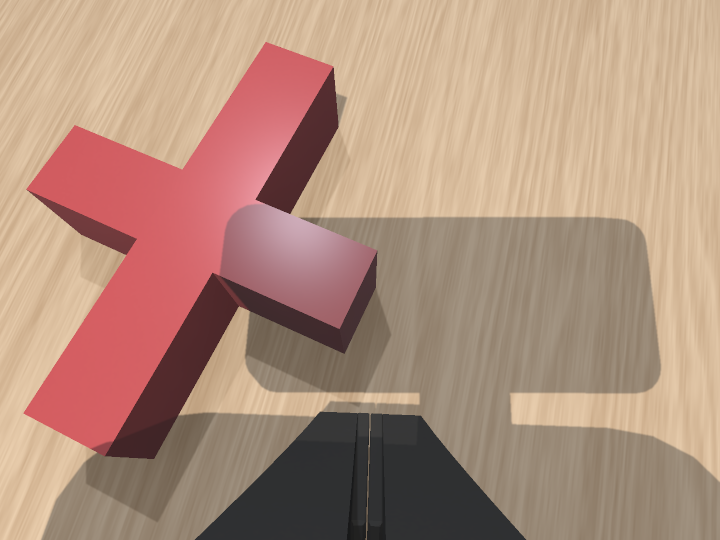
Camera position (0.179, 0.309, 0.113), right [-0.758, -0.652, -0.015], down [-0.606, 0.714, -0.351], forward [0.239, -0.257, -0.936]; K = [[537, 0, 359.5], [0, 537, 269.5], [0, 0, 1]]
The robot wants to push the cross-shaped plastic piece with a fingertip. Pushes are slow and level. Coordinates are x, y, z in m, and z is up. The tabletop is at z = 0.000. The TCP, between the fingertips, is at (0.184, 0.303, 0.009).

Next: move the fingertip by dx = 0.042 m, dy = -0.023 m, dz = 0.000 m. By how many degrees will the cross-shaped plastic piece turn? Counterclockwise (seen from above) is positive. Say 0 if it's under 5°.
31
